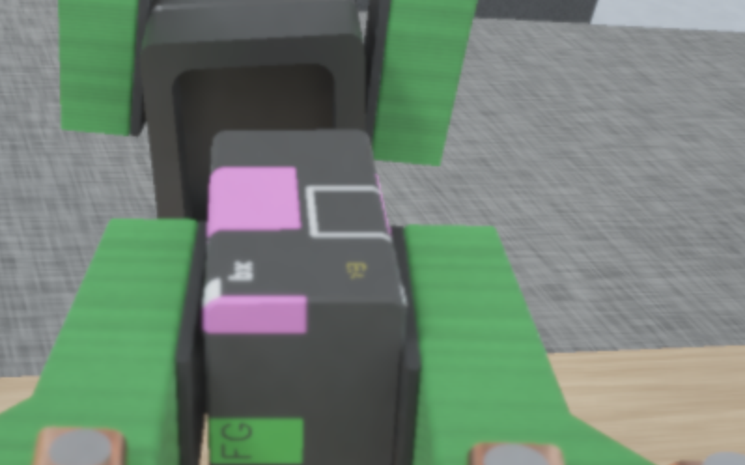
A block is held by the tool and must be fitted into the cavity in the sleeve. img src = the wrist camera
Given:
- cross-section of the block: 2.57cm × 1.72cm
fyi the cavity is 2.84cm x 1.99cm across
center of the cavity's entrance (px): (257, 169)
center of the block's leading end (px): (289, 231)
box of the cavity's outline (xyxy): [169, 61, 338, 265]
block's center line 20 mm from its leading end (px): (296, 329)
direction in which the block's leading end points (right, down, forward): [0.03, -0.50, 0.87]
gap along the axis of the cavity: 16.6 mm
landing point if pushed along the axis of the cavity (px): (287, 161)
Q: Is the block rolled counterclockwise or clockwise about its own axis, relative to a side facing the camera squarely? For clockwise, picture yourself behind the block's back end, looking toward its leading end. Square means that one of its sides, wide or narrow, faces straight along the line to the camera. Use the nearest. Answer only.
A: clockwise
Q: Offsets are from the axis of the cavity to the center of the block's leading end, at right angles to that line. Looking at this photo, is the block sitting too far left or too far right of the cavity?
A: It's sitting too far right.
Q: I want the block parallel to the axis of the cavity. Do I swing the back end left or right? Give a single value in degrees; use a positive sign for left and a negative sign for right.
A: 1
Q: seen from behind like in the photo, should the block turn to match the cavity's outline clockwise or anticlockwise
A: anticlockwise
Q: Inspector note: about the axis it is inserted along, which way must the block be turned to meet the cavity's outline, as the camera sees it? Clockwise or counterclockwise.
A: counterclockwise
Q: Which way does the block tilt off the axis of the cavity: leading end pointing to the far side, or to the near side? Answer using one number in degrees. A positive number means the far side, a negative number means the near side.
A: 2
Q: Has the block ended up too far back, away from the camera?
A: No
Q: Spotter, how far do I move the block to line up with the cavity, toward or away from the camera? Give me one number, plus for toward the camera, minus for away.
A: -1.0 mm
